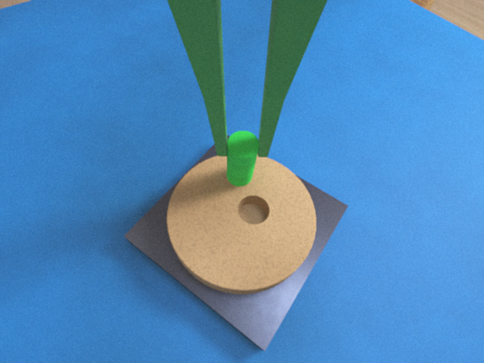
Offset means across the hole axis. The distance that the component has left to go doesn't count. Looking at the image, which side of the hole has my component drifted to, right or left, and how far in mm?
Left, 15.1 mm
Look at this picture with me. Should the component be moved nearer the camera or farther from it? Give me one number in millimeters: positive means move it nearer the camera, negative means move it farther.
+28.1 mm
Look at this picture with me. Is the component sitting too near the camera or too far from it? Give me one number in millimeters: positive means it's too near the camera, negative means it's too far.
-28.1 mm
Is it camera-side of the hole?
No.
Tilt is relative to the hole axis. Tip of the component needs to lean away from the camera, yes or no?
No
